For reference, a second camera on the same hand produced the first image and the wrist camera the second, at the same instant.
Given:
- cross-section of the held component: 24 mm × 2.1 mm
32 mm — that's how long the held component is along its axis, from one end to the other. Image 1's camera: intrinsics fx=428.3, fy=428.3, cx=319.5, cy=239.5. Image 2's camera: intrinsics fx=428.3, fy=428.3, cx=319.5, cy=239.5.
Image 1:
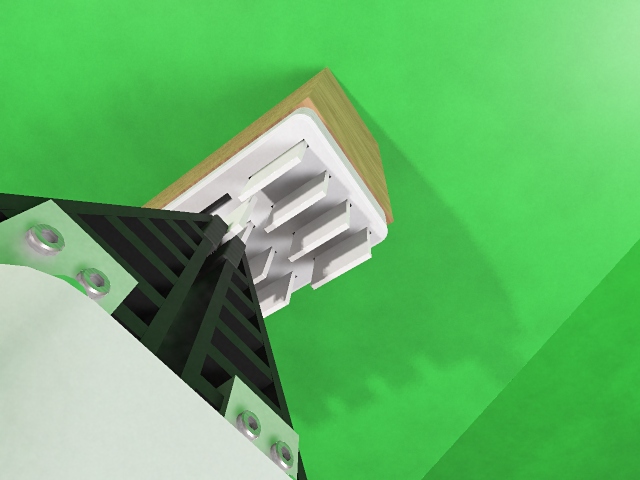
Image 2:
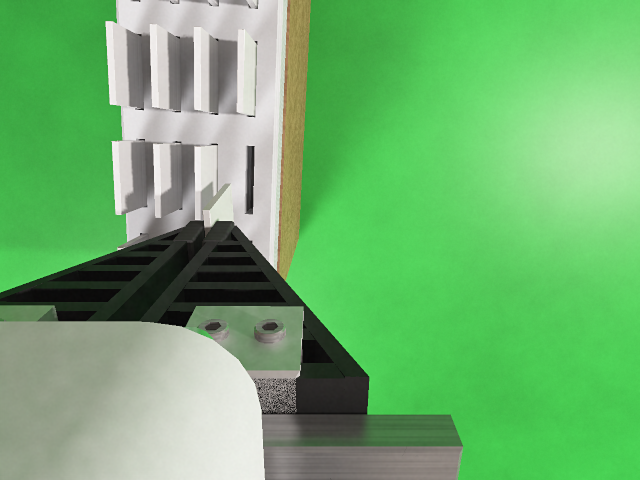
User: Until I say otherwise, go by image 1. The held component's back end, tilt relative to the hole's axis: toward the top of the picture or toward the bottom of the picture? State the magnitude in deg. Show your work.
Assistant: Leading end at [230, 216]
10 mm back along its center line: [224, 226]
If it were straight, that would be at [222, 229]
The difference has a component of 2.9 px toward the top of the picture
At about 2.74 px/mm, that's 2.9 / 2.74 = 1.1 mm
Its back end leans asin(1.1 / 10) = 6° that way, so its leading end points toward the bottom of the picture
Final answer: Up, 6 degrees
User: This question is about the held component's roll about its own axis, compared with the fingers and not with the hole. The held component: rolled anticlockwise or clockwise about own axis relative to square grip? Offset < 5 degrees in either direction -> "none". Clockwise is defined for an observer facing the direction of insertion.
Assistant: none
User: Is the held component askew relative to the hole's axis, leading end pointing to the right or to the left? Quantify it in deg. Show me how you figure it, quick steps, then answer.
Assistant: Leading end at [230, 216]
10 mm back along its center line: [224, 226]
If it were straight, that would be at [222, 229]
The difference has a component of 2.3 px to the right
At about 2.96 px/mm, that's 2.3 / 2.96 = 0.8 mm
Its back end leans asin(0.8 / 10) = 5° that way, so its leading end points to the left
Final answer: Left, 5 degrees
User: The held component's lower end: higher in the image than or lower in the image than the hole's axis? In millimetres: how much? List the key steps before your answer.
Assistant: Leading end at [230, 216], hole at [205, 213]
Gap along the axis ≈ 9.7 mm
Pushed straight in, it lands at [237, 206]
Its miss has a component of 7.8 px toward the top of the picture
Scale that way ≈ 2.47 px/mm
Offset = 7.8 / 2.47 = 3.2 mm
Final answer: Higher, 3.2 mm
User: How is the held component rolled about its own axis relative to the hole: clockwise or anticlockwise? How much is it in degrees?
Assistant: Anticlockwise, 3 degrees
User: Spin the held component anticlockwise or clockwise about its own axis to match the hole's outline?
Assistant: Clockwise
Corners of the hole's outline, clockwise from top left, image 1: [178, 226], [227, 192], [233, 199], [184, 233]
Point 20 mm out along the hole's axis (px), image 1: [187, 236]
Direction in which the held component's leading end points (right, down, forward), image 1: [-0.01, -0.36, 0.93]
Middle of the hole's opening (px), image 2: [249, 180]
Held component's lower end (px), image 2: [230, 216]
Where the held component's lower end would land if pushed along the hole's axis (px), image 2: [236, 211]
